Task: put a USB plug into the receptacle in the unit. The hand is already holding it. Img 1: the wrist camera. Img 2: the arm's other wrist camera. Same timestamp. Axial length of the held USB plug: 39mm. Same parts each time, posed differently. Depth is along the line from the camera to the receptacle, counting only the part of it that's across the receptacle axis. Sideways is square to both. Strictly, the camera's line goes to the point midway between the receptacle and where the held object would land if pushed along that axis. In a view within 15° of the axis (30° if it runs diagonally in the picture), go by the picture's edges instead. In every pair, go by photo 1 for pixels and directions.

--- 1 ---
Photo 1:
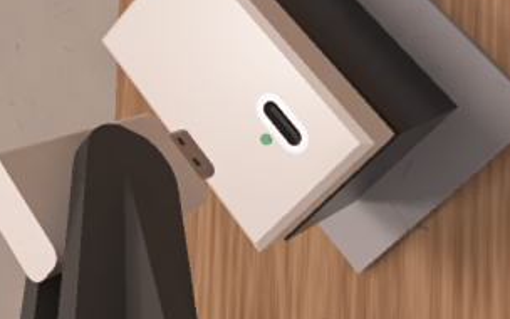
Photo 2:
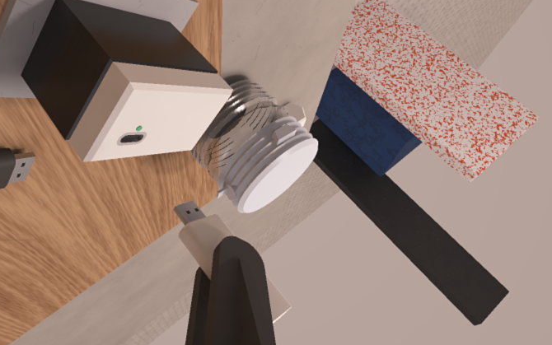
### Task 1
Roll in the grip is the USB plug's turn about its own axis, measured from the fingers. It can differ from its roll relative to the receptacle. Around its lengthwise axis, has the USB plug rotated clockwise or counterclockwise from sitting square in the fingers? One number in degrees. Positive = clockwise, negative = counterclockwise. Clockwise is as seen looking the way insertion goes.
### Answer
0.0
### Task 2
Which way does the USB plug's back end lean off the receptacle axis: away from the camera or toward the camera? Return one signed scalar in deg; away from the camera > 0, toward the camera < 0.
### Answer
0.0
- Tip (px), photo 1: (196, 152)

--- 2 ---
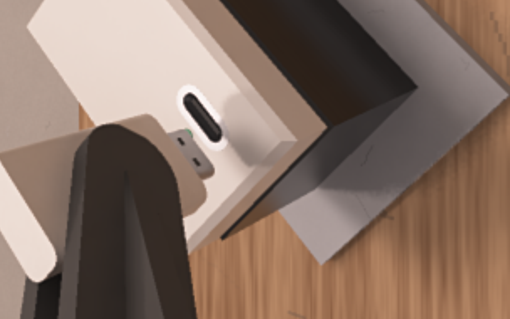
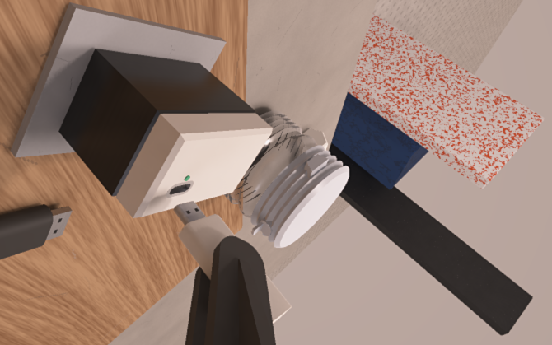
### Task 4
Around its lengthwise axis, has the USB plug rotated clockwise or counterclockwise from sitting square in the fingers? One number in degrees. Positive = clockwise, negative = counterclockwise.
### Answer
0.0
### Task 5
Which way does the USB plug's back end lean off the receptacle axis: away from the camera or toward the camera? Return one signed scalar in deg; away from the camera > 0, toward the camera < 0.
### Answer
-5.1
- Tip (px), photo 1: (196, 152)

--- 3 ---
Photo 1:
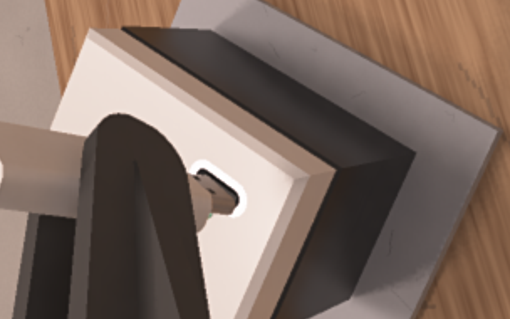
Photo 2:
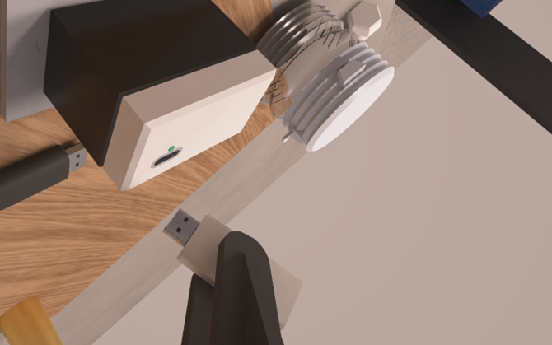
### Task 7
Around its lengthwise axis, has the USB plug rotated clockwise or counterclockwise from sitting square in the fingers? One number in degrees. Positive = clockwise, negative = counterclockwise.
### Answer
-25.0
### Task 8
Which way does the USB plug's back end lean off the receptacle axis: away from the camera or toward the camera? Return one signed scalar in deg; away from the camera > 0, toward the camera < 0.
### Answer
13.2
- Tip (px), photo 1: (218, 195)
